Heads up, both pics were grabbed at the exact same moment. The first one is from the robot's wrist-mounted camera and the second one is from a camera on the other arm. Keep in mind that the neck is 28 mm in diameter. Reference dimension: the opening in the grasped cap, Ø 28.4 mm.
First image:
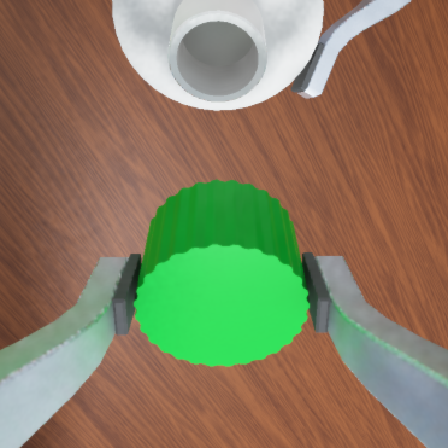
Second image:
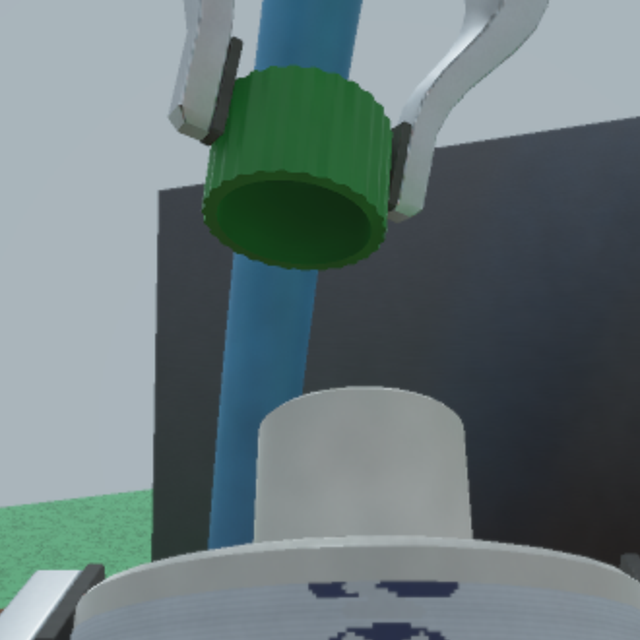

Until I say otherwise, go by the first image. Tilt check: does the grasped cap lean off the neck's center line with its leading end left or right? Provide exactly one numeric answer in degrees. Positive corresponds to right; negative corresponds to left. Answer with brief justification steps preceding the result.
Leading end at (221, 241)
20 mm back along its center line: (222, 307)
If it were straight, that would be at (221, 318)
The difference has a component of 0.6 px right
At about 5.07 px/mm, that's 0.6 / 5.07 = 0.1 mm
Its rear end leans asin(0.1 / 20) = 0° that way
So: 0

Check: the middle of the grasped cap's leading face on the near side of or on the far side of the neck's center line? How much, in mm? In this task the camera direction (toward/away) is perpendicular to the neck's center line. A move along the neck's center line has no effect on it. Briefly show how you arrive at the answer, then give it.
The first image: leading end at (221, 241), neck at (217, 60)
The second image: leading end at (294, 226), neck at (361, 432)
Let g be the gap along the axis, d the offset away from the first image's camera, and s the offset to the right in the first image
s ≈ 1.7 mm
In the first image it looks 40.2 mm out along the axis: 0.47 g + 0.88 d - 0.01 s = 40.2
In the second image it looks 38.1 mm out along the axis: 0.91 g - 0.35 d + 0.22 s = 38.1
Solving: g = 49.0 mm, d = 19.5 mm
So: far side, 19.5 mm

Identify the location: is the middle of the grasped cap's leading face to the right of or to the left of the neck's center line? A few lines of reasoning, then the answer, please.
Leading end at (221, 241), neck at (217, 60)
Gap along the axis ≈ 49.0 mm
Pushed straight on, it lands at (222, 119)
Its miss has a component of 5.7 px right
Scale that way ≈ 3.4 px/mm
Offset = 5.7 / 3.4 = 1.7 mm
So: right

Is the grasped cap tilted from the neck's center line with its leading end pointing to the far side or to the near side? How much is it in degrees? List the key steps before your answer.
If it were straight, the grasped cap would be seen about 49° from end-on
It's seen about 40° from end-on
Its rear end leans 49 - 40 = 9° to the near side, so its leading end points to the far side
So: far side, 9 degrees

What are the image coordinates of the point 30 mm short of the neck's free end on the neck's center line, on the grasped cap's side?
(216, 122)

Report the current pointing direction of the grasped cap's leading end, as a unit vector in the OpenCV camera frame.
[-0.03, -0.54, 0.84]

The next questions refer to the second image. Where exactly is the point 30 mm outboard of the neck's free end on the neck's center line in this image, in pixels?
(358, 255)

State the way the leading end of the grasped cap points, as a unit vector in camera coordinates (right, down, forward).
[-0.06, 0.96, -0.29]

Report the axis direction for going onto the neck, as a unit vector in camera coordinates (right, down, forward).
[0.02, 0.91, -0.42]

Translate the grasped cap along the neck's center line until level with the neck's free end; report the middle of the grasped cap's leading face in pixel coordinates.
(287, 475)

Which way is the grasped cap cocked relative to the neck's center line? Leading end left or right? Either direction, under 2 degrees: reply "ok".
left

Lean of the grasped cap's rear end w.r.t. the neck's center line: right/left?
right
